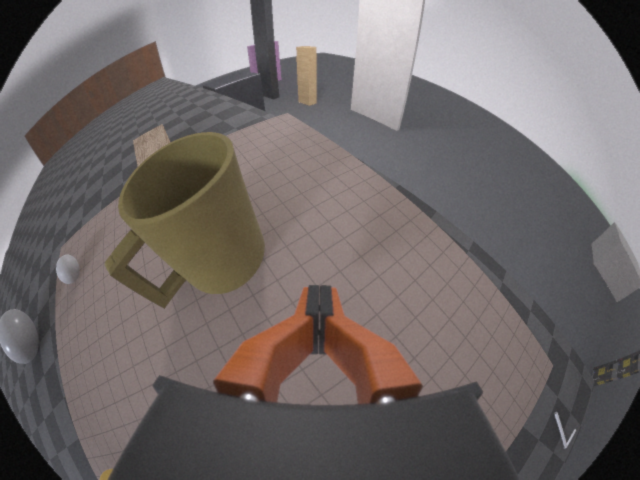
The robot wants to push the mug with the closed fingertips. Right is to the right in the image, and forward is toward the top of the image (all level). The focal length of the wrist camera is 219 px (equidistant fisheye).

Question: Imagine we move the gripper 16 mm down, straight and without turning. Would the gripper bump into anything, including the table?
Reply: No.
